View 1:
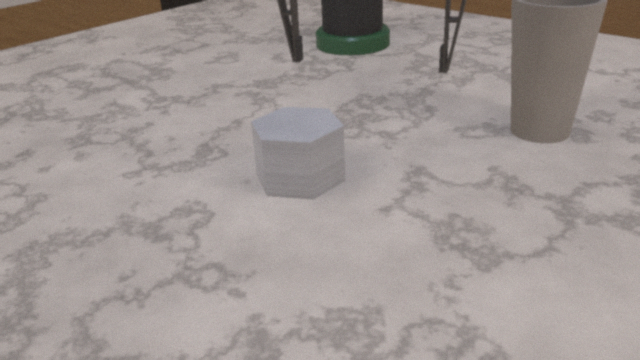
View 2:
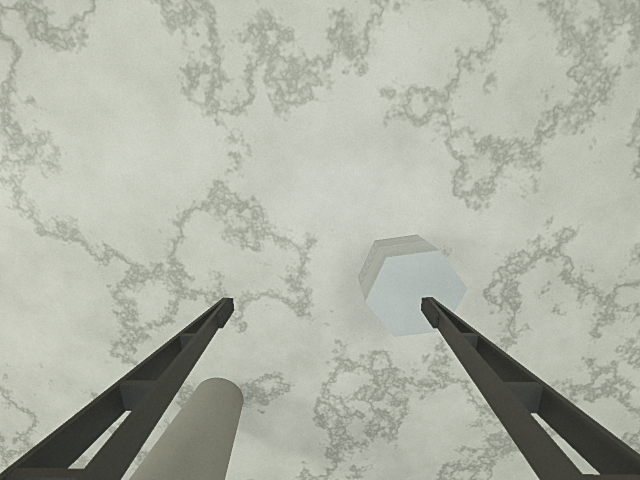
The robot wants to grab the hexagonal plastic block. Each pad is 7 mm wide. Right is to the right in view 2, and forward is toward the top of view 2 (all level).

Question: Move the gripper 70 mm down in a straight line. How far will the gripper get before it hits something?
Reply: About 54 mm
